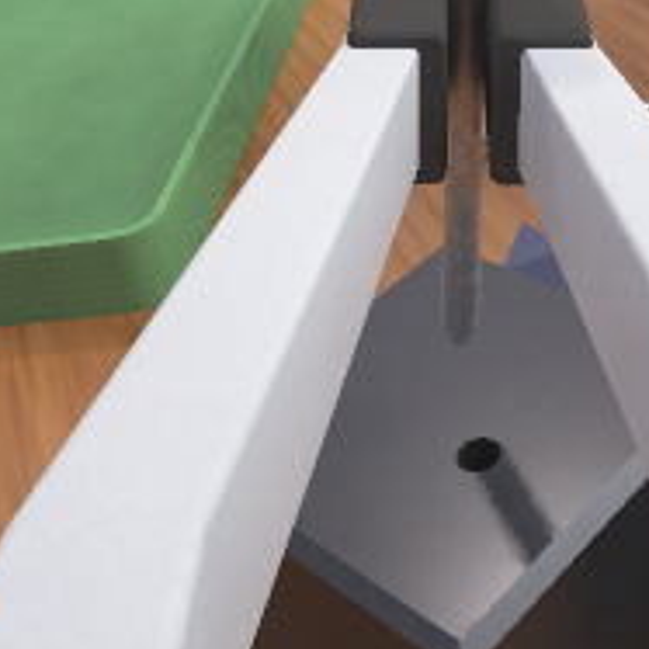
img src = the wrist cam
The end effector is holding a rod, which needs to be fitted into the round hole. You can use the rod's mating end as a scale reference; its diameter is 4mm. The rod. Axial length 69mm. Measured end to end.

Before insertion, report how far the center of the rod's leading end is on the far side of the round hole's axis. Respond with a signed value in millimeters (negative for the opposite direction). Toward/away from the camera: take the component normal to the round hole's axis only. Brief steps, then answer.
Bottom at [460, 341], round hole at [478, 454]
Gap along the axis ≈ 8.4 mm
Pushed straight in, it lands at [475, 404]
Its miss has a component of 49.5 px away from the camera
Scale that way ≈ 6.44 px/mm
Offset = 49.5 / 6.44 = 7.7 mm
Answer: 7.7
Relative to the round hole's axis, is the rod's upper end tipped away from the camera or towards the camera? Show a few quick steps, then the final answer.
If it were straight, the rod would be seen about 53° from end-on
It's seen about 52° from end-on
Its upper end leans 53 - 52 = 1° towards the camera, so its bottom points away from the camera
Answer: towards
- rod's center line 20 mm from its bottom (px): [463, 181]
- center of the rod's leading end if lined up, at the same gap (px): [463, 389]
